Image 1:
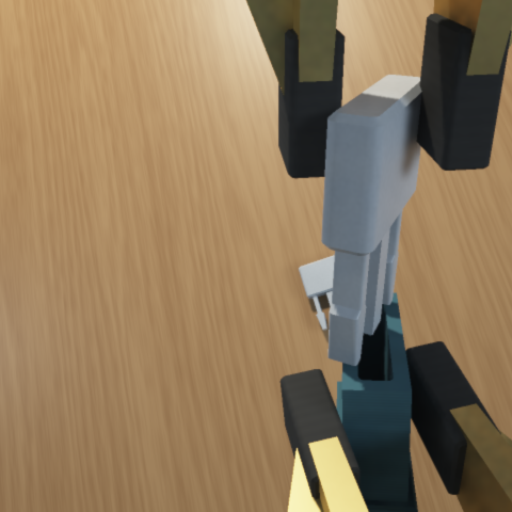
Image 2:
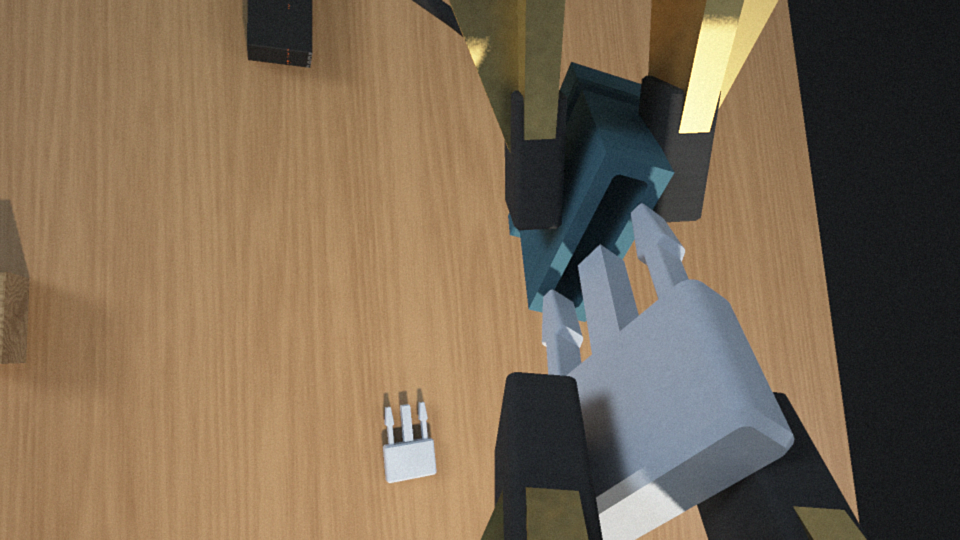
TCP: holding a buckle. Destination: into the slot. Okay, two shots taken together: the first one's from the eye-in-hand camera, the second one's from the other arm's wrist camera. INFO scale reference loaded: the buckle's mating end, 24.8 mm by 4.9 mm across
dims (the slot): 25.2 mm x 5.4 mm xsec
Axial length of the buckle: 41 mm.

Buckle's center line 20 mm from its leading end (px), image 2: x=620, y=352
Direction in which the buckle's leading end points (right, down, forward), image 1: [0.00, 0.90, 0.43]
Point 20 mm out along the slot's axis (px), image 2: x=621, y=343
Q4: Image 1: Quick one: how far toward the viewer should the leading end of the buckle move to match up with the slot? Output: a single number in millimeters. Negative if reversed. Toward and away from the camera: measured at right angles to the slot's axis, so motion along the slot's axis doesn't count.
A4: 1.8
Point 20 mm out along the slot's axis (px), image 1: x=373, y=228
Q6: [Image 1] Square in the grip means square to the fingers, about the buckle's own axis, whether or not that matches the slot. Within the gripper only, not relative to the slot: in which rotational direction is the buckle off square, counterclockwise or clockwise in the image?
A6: Clockwise
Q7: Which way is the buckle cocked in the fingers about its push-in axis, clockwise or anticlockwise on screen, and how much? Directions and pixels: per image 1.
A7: clockwise, 31°
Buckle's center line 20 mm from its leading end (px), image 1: x=371, y=223
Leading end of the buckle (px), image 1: x=362, y=326
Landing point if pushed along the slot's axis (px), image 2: x=599, y=258
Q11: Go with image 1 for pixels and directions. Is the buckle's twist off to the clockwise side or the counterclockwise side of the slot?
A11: clockwise
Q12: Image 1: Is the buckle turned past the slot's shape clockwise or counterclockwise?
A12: clockwise
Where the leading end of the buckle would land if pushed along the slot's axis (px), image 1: x=362, y=329
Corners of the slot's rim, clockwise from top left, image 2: x=615, y=173, x=650, y=182, x=577, y=309, x=547, y=302
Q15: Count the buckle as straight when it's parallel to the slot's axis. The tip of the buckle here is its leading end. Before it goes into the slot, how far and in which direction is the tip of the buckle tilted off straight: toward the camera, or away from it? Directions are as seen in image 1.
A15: 2° away from the camera
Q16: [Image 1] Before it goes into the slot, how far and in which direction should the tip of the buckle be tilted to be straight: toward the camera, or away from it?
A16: 2° toward the camera
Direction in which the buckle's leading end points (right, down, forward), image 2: [0.05, -0.59, 0.81]
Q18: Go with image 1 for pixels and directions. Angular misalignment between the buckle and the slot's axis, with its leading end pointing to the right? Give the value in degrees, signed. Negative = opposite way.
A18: -4
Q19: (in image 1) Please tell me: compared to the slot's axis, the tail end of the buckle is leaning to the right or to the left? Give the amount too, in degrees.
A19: 4° right
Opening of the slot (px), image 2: x=594, y=247
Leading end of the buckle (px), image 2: x=600, y=261
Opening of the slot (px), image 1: x=372, y=335
